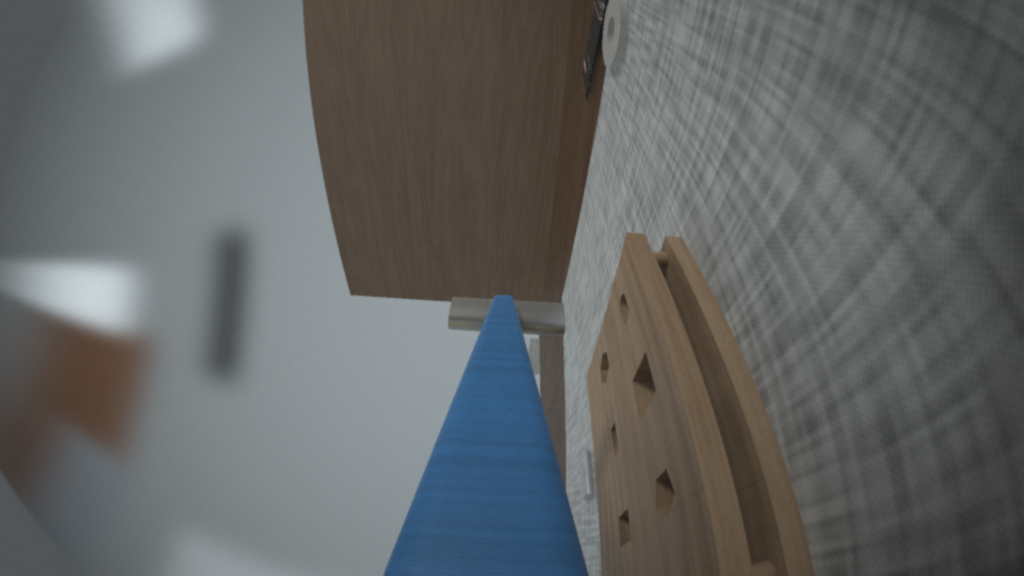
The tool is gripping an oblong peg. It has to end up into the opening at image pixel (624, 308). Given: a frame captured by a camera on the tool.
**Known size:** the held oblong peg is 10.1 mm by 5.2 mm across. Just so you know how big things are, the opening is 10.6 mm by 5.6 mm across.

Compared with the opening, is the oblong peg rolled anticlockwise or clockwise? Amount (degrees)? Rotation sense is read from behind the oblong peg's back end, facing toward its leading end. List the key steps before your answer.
Across its leading end, its midline runs from (561, 326) to (564, 312)
Matched to the opening, that would run from (561, 326) to (564, 312)
So it's rolled about 0°
So: 0 deg
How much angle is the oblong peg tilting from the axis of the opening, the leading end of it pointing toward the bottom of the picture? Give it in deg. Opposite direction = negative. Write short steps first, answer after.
Leading end at (563, 319)
20 mm back along its center line: (487, 315)
If it were straight, that would be at (487, 315)
The difference has a component of 0.1 px toward the top of the picture
At about 3.82 px/mm, that's 0.1 / 3.82 = 0.0 mm
Its back end leans asin(0.0 / 20) = 0° that way
So: 0
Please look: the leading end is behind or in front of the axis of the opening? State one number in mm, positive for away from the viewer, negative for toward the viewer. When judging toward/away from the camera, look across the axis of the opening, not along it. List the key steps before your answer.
Leading end at (563, 319), opening at (624, 308)
Gap along the axis ≈ 19.6 mm
Pushed straight in, it lands at (633, 322)
Its miss has a component of 10.2 px toward the viewer
Scale that way ≈ 1.06 px/mm
Offset = 10.2 / 1.06 = 9.6 mm
So: -9.6
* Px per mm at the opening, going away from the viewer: 1.0
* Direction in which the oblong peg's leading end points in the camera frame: [1.00, 0.06, 0.01]
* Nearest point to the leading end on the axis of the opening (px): (559, 305)
